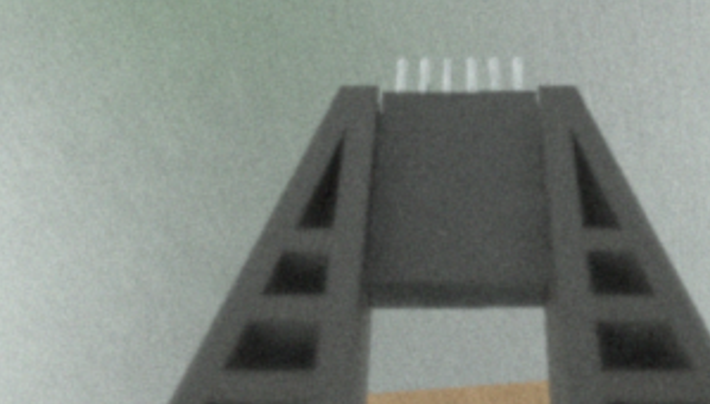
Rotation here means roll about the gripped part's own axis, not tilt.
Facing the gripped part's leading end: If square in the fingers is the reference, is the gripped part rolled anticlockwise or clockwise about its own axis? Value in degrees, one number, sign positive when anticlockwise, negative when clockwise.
-1
